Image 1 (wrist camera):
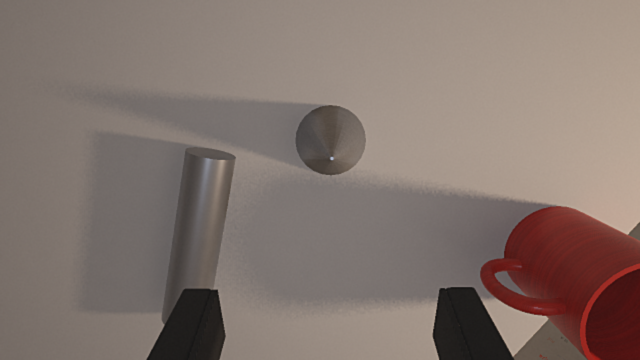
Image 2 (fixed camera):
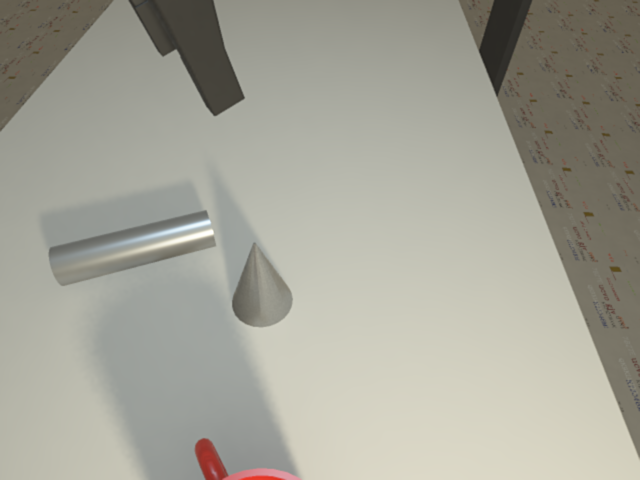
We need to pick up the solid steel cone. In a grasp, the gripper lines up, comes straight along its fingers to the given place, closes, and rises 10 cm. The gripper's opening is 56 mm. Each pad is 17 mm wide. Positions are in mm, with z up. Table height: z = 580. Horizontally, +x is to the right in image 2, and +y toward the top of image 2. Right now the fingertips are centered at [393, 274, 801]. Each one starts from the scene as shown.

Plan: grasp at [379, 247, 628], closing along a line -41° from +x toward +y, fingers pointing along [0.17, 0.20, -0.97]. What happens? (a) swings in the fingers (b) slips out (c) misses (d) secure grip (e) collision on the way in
c

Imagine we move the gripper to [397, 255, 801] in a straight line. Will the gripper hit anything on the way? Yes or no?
No

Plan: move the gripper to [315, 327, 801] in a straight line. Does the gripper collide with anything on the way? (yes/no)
no
